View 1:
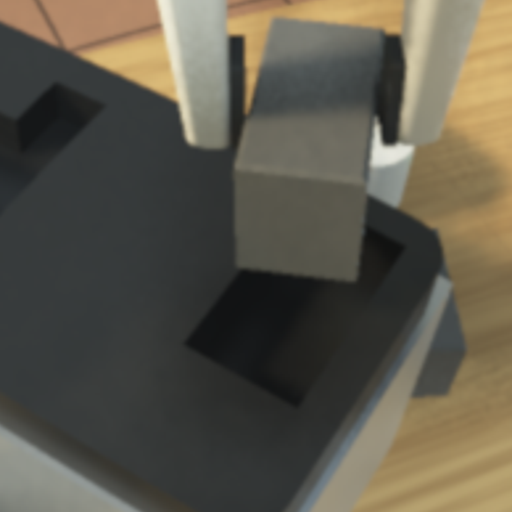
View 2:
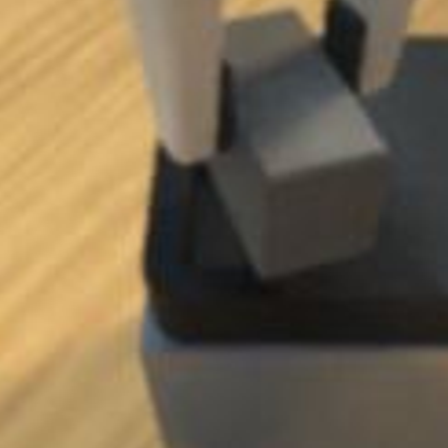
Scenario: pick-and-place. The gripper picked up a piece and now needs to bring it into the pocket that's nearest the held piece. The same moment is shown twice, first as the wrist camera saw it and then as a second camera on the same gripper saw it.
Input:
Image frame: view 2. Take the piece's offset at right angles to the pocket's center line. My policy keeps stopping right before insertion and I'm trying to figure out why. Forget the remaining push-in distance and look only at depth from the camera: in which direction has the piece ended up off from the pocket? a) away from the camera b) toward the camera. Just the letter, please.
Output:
b
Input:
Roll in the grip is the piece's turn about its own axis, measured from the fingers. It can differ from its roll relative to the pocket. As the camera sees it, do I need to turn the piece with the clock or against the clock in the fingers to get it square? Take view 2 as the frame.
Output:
against
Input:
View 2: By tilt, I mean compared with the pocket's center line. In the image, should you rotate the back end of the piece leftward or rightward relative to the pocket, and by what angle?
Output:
Leftward, 5°
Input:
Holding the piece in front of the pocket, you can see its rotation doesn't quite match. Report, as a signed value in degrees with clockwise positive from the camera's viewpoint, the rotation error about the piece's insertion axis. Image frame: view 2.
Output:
-22 degrees
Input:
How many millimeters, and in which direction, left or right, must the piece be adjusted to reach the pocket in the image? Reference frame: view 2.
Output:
5 mm, left
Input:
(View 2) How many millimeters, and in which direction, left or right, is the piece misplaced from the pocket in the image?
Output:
5 mm, right
